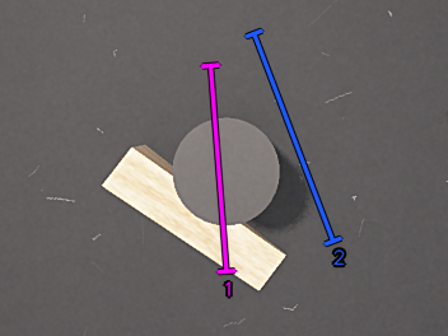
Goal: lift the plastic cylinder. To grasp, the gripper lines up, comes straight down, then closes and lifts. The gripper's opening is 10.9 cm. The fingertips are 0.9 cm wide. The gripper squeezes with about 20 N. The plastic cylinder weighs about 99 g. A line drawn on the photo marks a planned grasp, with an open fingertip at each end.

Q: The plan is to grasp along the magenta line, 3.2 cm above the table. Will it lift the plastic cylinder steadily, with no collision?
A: Yes.
